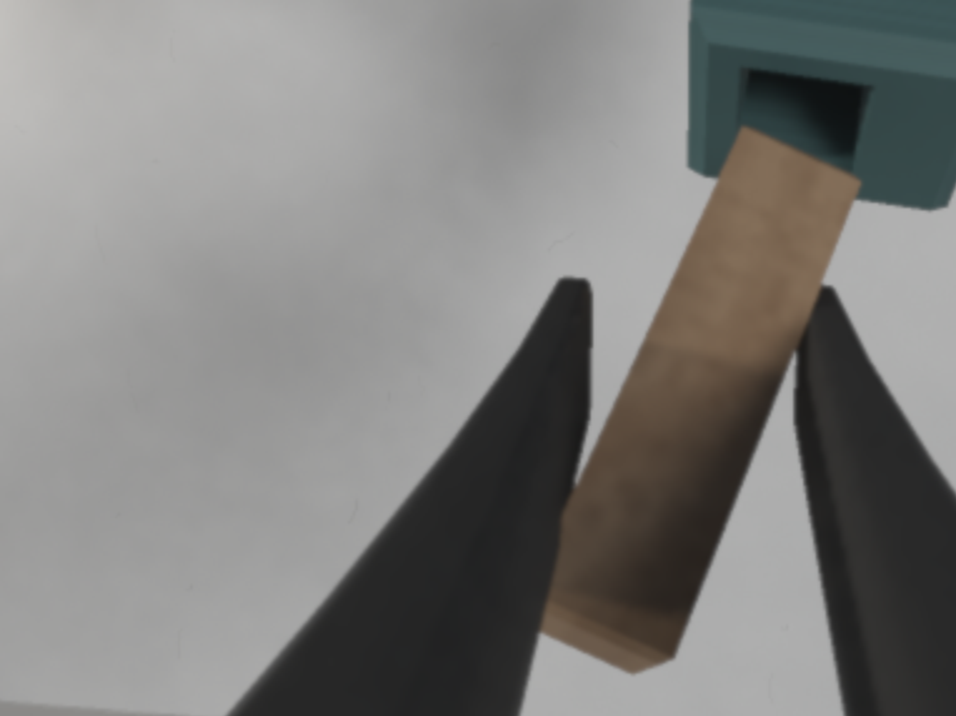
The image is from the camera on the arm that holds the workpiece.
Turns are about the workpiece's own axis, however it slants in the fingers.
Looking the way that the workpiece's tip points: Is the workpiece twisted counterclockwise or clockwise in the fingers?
clockwise
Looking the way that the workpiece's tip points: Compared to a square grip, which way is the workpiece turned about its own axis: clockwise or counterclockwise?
clockwise
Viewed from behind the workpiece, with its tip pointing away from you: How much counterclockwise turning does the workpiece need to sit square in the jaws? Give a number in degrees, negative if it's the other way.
11
